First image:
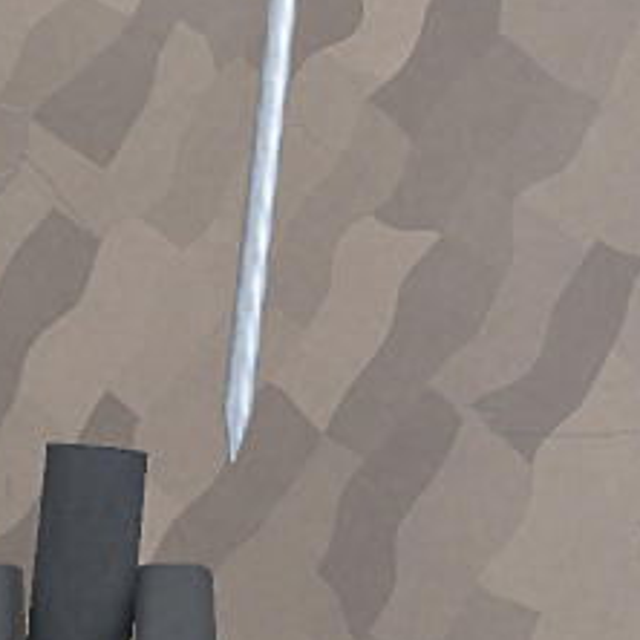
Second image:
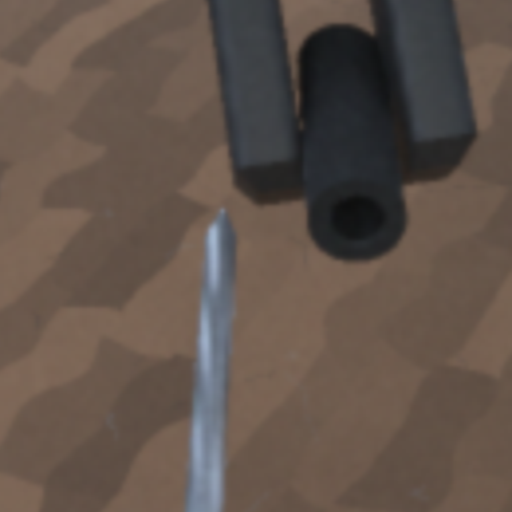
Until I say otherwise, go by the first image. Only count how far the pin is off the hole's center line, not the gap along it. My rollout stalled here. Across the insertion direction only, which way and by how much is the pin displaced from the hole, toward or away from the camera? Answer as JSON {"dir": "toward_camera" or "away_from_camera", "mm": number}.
{"dir": "toward_camera", "mm": 2}
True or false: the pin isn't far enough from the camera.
True
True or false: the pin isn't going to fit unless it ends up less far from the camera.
False
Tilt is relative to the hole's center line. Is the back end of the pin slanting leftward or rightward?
It slants rightward.
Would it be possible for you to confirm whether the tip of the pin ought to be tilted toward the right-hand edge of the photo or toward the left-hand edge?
It ought to be tilted toward the right-hand edge.
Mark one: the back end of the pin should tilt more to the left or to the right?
left
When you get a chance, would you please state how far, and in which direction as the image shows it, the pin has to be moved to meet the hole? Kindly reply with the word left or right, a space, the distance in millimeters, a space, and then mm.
left 10 mm
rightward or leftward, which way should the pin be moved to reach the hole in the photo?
leftward
